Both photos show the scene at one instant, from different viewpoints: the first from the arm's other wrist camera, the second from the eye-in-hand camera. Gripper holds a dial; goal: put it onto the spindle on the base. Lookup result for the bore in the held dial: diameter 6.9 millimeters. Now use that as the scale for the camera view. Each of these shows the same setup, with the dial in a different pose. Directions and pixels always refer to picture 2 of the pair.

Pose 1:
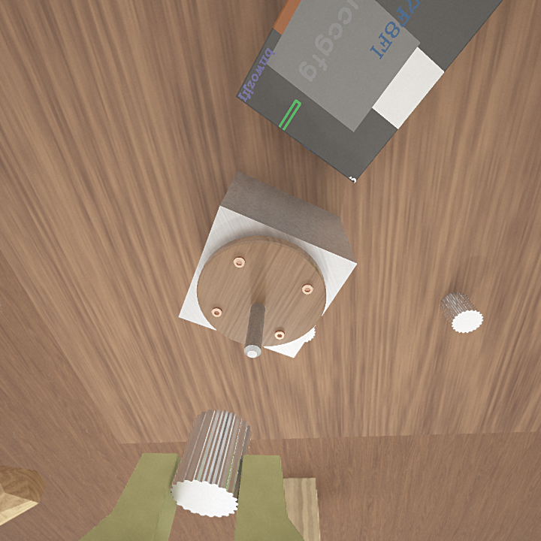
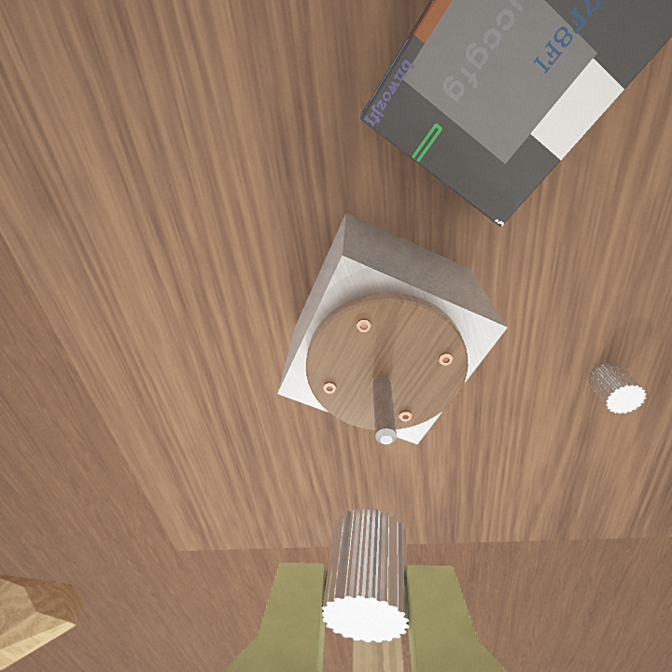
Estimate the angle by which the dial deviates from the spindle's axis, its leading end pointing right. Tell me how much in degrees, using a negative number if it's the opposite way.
4.5
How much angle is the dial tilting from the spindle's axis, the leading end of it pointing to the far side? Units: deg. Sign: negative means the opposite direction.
0.7
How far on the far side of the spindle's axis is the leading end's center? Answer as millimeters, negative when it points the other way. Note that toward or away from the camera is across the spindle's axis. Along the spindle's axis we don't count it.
-0.7
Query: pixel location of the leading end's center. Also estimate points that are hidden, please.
(369, 531)
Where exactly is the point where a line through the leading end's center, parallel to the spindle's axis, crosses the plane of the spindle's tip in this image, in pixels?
(366, 439)

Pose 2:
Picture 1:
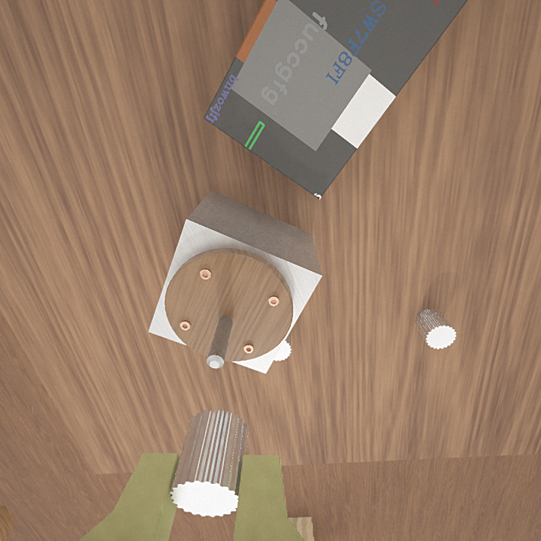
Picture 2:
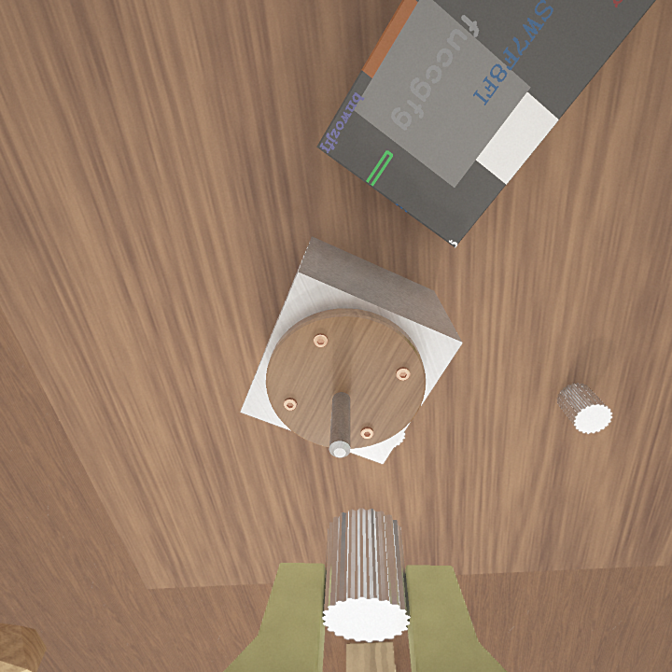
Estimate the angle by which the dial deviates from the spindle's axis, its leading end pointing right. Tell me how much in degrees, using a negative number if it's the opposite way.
0.9
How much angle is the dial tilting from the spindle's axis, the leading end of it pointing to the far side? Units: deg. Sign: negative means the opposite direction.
-4.9
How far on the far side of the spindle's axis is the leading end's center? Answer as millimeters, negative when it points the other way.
-0.7
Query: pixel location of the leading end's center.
(364, 531)
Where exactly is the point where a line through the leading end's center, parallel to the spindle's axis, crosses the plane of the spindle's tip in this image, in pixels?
(361, 451)

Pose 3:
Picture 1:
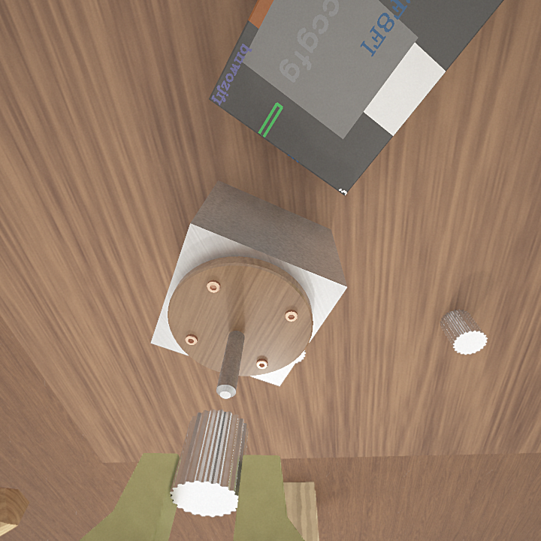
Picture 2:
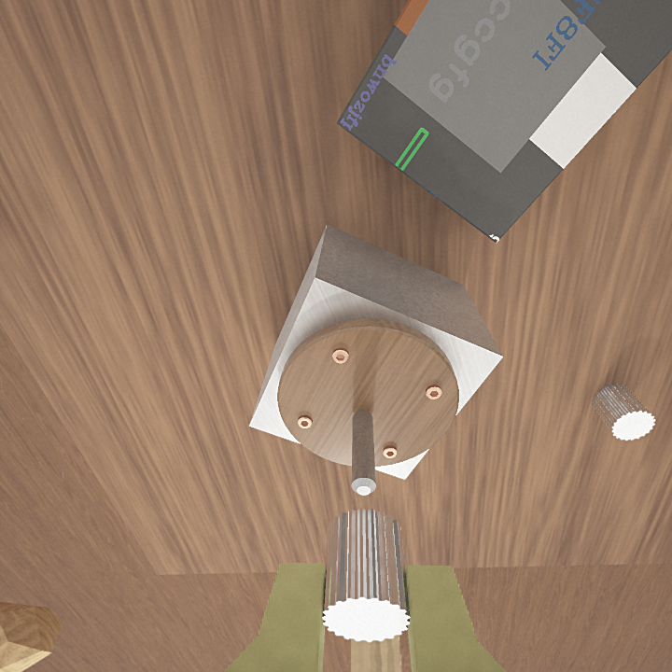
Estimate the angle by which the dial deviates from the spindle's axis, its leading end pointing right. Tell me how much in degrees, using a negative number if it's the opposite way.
0.0
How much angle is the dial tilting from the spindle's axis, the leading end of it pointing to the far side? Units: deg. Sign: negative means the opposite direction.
0.0
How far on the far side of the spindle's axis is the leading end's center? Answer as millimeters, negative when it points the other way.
0.0
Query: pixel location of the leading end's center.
(364, 531)
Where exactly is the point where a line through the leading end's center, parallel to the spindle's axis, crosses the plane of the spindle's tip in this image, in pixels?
(363, 490)

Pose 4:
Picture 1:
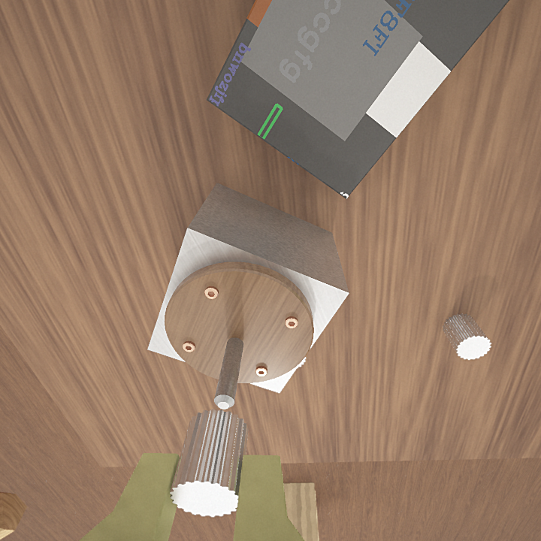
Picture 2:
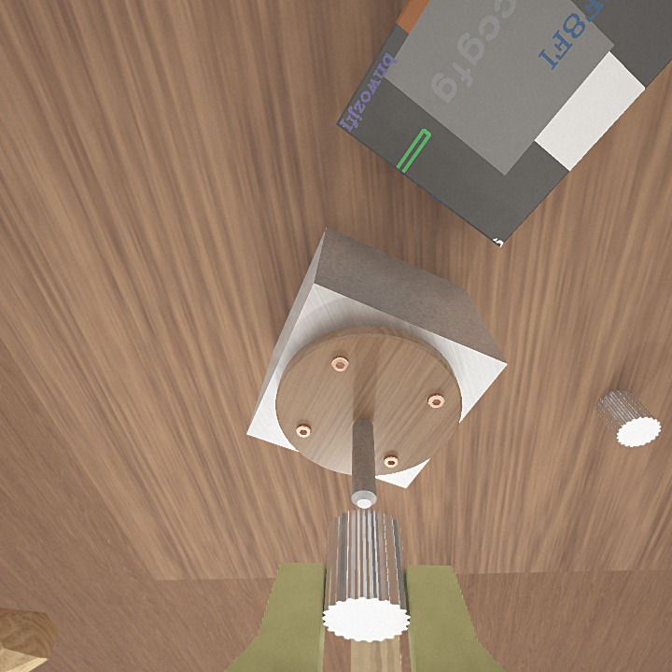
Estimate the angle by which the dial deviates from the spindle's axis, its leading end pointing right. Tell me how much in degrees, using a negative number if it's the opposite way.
-0.2
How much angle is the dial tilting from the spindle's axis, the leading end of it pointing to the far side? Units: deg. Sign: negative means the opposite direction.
0.0
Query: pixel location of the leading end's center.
(364, 531)
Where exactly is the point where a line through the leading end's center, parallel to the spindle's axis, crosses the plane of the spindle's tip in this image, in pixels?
(363, 503)

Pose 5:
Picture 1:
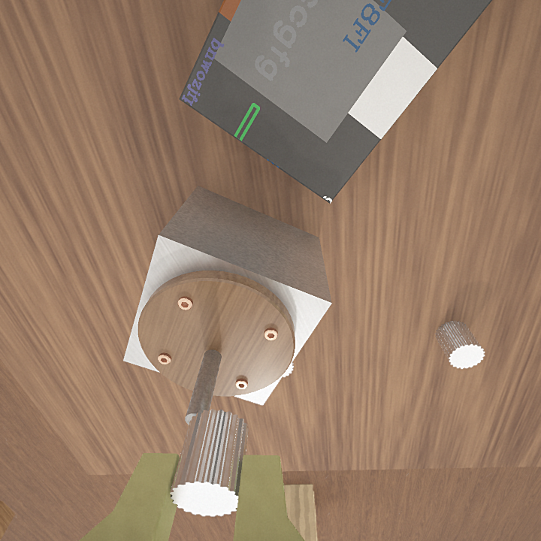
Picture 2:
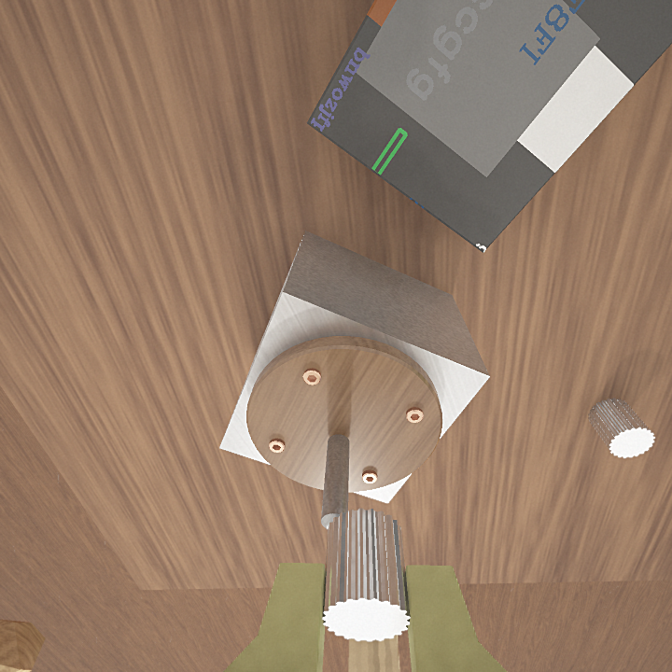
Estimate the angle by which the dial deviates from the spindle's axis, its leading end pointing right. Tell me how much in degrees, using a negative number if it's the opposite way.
-0.1
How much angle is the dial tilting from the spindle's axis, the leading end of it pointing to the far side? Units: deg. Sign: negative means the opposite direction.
-0.5
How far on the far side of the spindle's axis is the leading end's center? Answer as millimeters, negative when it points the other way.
0.6
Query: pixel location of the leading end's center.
(364, 531)
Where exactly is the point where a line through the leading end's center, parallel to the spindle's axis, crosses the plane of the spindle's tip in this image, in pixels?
(364, 530)
